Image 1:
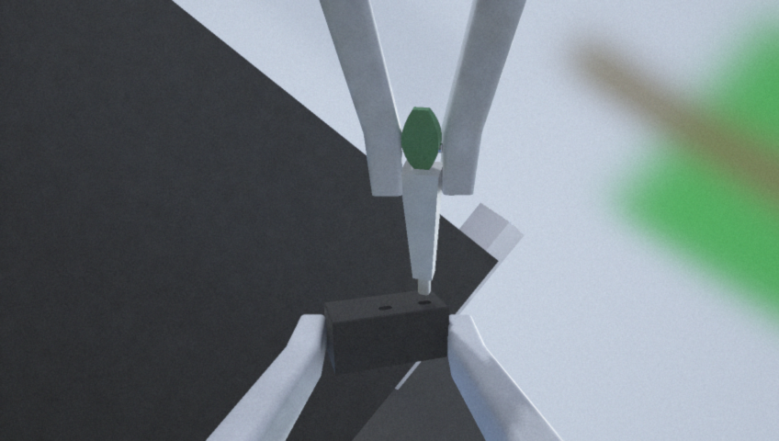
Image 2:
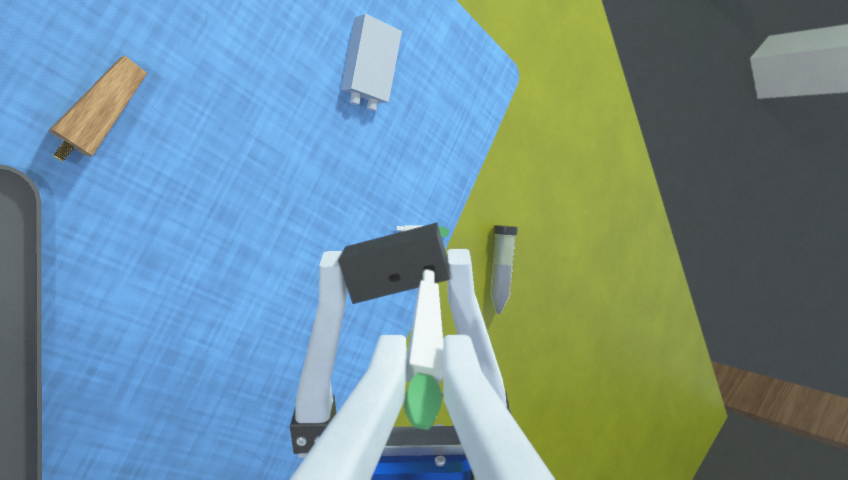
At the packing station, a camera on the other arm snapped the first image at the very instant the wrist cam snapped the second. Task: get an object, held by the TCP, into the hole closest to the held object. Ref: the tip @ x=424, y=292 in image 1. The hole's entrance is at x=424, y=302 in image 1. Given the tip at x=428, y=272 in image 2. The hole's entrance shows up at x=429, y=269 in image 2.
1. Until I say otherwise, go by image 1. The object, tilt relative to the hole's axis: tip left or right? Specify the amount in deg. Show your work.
Tip at x=424, y=292
50 mm back along its center line: x=422, y=161
If it were straight, that would be at x=420, y=143
The difference has a component of 1.3 px right
At about 3.32 px/mm, that's 1.3 / 3.32 = 0.4 mm
Its tail end leans asin(0.4 / 50) = 0° that way
Answer: 0°
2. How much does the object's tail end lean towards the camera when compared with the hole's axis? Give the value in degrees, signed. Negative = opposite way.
+21
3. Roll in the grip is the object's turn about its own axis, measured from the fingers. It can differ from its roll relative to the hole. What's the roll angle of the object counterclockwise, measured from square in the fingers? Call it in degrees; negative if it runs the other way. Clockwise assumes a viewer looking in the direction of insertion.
-15
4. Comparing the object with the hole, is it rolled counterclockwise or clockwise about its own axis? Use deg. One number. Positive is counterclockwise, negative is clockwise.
-31
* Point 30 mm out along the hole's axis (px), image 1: x=422, y=216
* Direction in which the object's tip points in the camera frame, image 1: [0.05, 0.83, 0.56]
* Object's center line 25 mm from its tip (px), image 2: x=426, y=321
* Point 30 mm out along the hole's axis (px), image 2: x=426, y=300
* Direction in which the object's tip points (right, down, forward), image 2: [0.04, -0.62, 0.78]
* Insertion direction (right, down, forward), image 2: [0.03, -0.29, 0.96]
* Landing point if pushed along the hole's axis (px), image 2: x=428, y=269
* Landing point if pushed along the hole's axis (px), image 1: x=424, y=302
